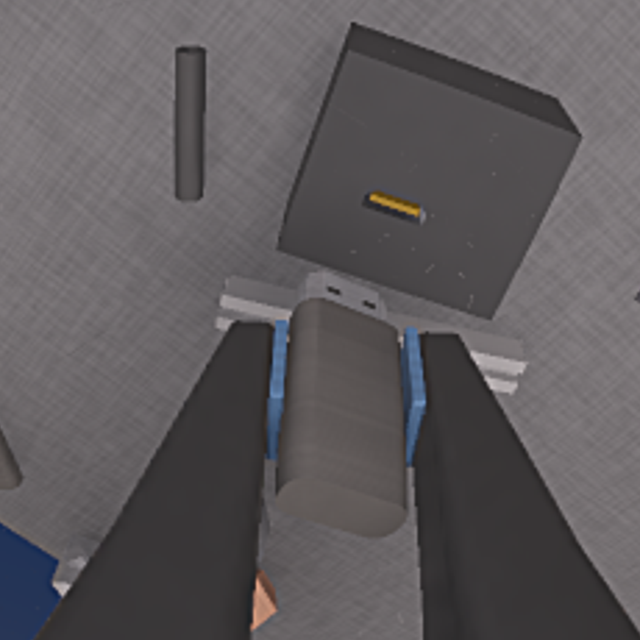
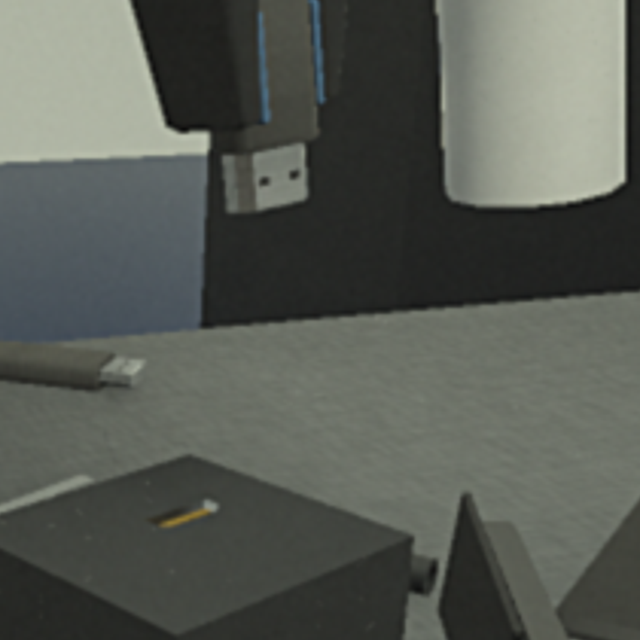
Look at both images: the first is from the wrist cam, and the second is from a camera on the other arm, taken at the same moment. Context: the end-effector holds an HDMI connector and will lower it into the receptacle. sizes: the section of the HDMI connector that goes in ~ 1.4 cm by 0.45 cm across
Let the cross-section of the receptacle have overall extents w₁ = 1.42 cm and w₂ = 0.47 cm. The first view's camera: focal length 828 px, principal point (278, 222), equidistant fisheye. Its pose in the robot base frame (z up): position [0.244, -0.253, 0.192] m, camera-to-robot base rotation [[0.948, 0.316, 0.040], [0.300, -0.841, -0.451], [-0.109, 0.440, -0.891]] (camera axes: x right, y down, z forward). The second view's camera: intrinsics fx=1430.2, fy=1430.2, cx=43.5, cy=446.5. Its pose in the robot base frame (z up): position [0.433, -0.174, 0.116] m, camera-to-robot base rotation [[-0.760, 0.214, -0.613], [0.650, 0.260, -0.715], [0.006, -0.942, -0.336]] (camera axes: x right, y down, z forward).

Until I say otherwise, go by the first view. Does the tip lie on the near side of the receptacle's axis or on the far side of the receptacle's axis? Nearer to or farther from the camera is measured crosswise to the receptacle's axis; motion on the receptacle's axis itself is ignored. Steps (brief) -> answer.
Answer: The first view: tip at (345, 290), receptacle at (395, 206)
The second view: tip at (272, 205), receptacle at (185, 513)
Let g be the gap along the axis, d the offset away from the first view's camera, and s the offset to the right in the first view
s ≈ -9.0 mm
In the first view it looks 13.1 mm out along the axis: 0.42 g + 0.9 d + 0.05 s = 13.1
In the second view it looks 48.2 mm out along the axis: 0.93 g + 0.15 d - 0.35 s = 48.2
Solving: g = 49.8 mm, d = -8.2 mm
So: near side
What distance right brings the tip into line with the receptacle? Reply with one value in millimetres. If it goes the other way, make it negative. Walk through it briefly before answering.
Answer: Tip at (345, 290), receptacle at (395, 206)
Gap along the axis ≈ 50.0 mm
Pushed straight in, it lands at (353, 171)
Its miss has a component of 41.7 px left
Scale that way ≈ 4.62 px/mm
Offset = 41.7 / 4.62 = 9.0 mm
So: 9.0
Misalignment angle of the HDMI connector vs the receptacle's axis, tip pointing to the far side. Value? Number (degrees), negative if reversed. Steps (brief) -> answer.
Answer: Tip at (345, 290)
30 mm back along its center line: (343, 431)
If it were straight, that would be at (335, 408)
The difference has a component of 24.2 px to the far side
At about 5.8 px/mm, that's 24.2 / 5.8 = 4.2 mm
Its rear end leans asin(4.2 / 30) = 8° that way, so its tip points to the near side
So: -8
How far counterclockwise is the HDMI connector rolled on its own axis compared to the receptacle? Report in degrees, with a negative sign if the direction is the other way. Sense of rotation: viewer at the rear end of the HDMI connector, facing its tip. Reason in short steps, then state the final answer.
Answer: Across its tip, its midline runs from (305, 274) to (383, 306)
Matched to the receptacle, that would run from (303, 279) to (385, 302)
So it's rolled about 8° clockwise
So: -8
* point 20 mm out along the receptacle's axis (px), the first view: (396, 249)
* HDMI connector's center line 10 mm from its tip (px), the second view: (266, 140)
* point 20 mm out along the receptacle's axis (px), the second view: (190, 397)
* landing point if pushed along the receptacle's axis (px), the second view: (254, 505)
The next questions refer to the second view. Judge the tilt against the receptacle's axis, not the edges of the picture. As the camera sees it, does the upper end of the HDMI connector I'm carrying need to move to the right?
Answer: Yes
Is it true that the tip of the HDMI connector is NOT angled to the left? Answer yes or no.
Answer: yes
